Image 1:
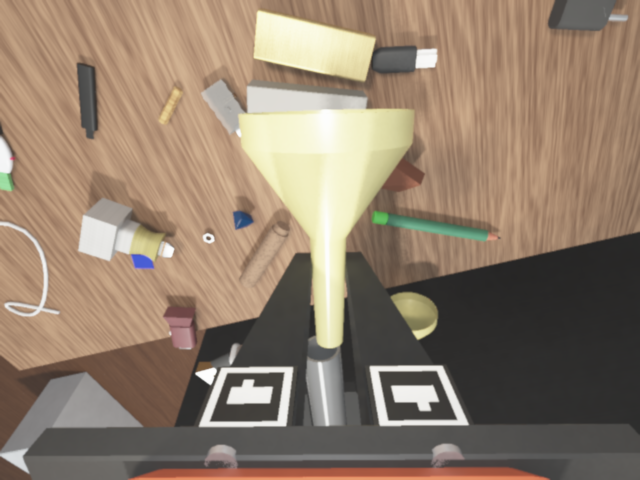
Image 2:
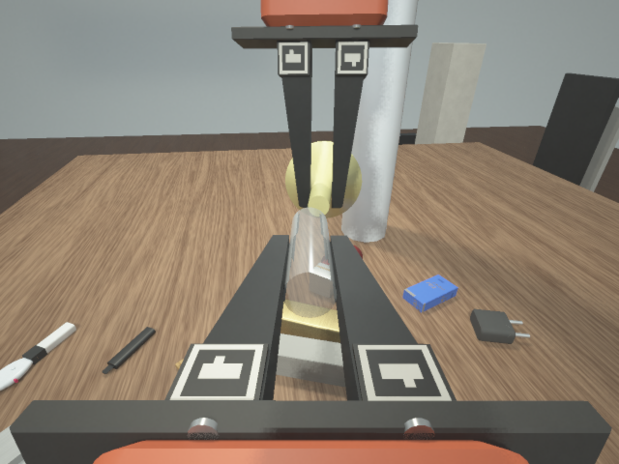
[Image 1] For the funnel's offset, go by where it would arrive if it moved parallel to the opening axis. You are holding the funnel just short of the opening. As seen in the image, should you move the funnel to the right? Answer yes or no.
No

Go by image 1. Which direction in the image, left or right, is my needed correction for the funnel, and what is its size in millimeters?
Left, 4.3 mm

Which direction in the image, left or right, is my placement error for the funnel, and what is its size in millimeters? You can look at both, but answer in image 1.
Right, 4.3 mm

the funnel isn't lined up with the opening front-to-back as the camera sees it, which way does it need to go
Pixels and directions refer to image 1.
back, away from the camera

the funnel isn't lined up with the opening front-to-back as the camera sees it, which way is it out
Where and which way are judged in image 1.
forward, toward the camera

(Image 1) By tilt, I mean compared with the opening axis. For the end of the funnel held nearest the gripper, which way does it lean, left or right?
right

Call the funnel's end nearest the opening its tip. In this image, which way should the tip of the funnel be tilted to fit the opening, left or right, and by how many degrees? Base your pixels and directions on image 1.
Right, 4 degrees

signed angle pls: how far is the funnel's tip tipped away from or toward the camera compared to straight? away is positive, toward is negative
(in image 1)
-5°

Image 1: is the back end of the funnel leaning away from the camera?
yes

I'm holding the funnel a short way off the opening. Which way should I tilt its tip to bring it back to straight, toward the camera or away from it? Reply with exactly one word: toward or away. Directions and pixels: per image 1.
away
